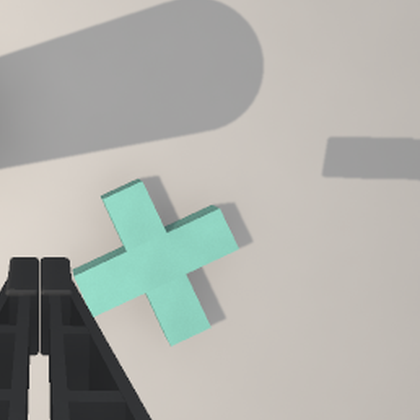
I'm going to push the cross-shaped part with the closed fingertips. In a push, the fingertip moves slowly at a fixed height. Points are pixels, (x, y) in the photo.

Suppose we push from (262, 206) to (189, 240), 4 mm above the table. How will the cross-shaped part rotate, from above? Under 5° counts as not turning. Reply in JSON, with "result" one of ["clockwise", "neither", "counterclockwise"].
{"result": "neither"}
